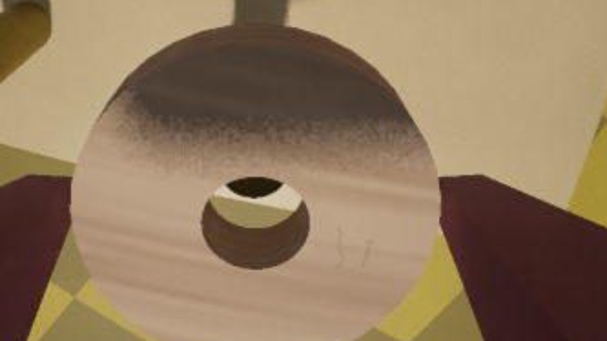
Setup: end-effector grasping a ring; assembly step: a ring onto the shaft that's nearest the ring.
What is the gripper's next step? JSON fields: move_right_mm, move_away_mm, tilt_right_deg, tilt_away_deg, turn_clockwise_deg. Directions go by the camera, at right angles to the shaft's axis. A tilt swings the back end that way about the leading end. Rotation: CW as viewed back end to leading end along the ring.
{"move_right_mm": -0.3, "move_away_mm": 0.0, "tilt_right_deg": 0, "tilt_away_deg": 0, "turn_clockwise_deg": 0}
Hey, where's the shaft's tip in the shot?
[253, 166]
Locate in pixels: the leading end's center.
[255, 186]
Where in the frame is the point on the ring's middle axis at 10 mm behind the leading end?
[255, 219]
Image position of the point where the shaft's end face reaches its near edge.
[253, 132]
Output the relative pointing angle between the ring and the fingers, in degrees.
0 deg
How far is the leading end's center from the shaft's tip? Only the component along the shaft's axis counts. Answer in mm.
6.9 mm
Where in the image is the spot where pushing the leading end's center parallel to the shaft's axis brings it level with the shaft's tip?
[255, 166]
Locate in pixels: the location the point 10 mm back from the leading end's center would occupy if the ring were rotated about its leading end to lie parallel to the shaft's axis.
[255, 219]
